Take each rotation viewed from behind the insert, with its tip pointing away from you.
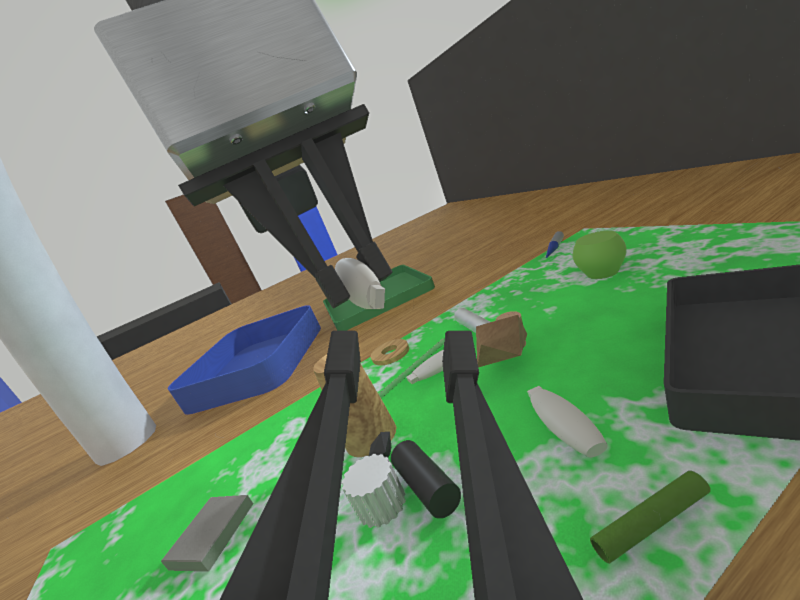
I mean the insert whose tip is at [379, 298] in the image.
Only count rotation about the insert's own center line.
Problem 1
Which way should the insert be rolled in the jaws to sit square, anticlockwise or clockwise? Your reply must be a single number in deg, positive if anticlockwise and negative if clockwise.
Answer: -28
